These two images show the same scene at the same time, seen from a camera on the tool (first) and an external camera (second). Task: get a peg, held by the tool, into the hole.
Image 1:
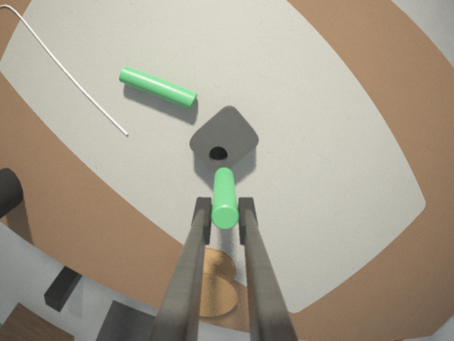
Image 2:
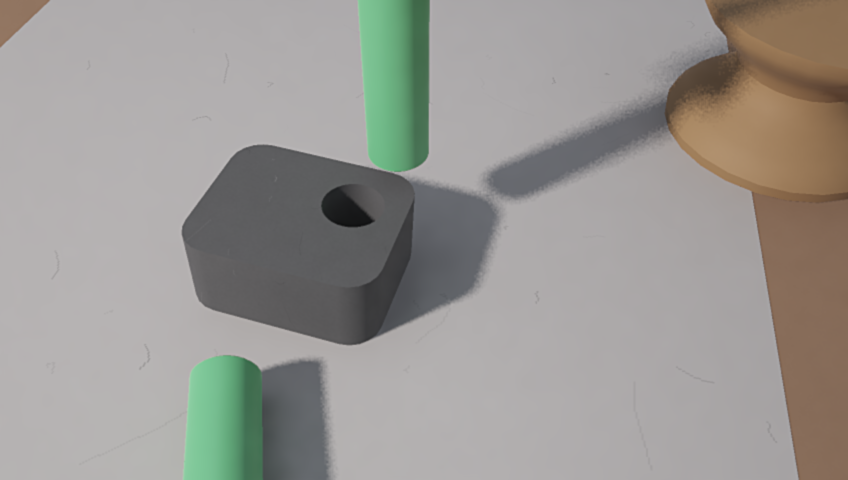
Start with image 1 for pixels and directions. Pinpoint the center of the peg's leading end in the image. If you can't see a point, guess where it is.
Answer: (224, 176)
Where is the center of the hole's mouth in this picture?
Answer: (218, 155)
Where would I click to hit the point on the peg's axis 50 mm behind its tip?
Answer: (224, 199)
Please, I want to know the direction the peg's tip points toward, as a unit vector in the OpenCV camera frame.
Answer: [-0.02, -0.30, 0.95]
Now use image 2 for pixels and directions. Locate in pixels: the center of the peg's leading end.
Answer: (398, 154)
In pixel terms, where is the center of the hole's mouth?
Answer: (353, 205)
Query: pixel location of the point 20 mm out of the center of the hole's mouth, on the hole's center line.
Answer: (352, 145)
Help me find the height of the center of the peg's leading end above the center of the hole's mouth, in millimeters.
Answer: 7 mm
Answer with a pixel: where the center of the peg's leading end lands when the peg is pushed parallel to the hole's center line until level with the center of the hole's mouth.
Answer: (397, 173)
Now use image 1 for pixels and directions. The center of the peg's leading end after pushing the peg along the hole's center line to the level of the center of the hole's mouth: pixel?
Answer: (224, 173)
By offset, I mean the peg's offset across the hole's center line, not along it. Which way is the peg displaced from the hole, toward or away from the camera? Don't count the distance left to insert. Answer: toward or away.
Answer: away
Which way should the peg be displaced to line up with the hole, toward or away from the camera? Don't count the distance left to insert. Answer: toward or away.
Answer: toward
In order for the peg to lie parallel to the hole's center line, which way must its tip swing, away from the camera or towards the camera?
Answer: Towards
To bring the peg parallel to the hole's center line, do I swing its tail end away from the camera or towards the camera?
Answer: Away
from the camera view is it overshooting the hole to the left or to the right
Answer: to the right
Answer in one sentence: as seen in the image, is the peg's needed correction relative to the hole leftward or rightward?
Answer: Its needed correction is leftward.
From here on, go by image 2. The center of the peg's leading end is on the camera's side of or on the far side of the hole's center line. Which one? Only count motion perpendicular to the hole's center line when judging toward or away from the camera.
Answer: Far side
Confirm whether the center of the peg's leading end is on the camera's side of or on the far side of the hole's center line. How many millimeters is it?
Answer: Far side, 13 mm
